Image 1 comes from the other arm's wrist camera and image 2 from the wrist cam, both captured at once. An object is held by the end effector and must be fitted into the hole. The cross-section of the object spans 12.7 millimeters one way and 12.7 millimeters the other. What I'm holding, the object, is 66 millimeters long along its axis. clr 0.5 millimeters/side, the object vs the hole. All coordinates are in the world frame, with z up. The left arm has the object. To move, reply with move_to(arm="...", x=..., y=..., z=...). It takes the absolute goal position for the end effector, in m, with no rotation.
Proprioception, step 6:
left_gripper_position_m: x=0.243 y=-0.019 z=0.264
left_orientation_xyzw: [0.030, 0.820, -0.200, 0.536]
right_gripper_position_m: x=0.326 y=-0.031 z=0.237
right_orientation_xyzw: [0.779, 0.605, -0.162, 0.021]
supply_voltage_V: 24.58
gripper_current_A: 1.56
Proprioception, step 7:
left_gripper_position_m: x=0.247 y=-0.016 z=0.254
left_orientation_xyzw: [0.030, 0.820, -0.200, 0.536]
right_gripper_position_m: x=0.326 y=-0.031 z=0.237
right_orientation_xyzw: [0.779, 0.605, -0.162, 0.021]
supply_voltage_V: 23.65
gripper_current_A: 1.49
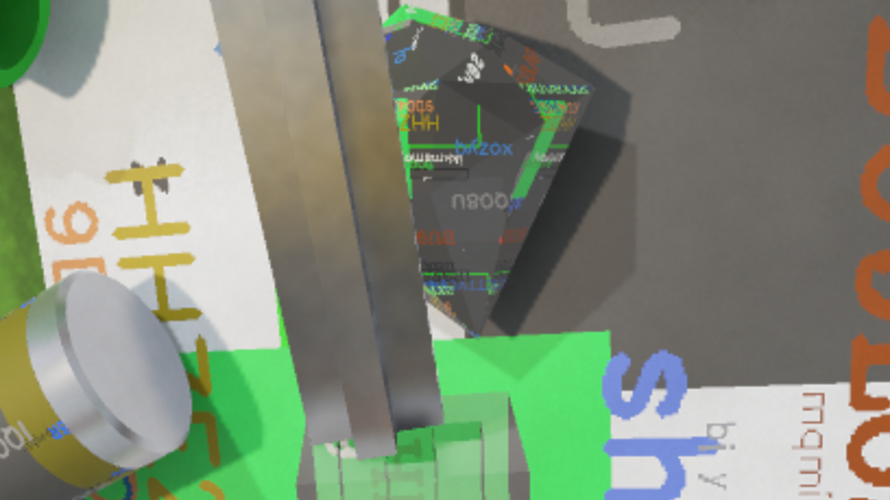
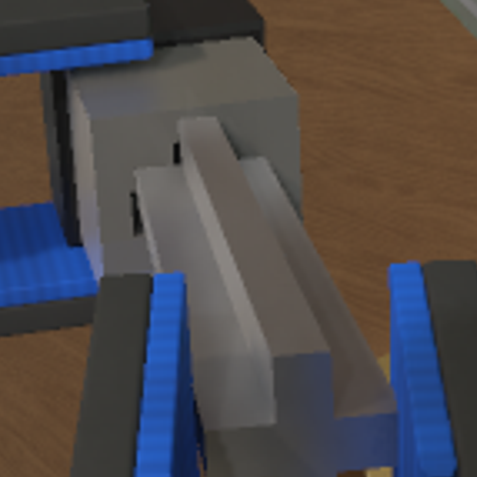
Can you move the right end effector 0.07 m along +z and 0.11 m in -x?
move_to(arm="right", x=0.216, y=-0.031, z=0.307)
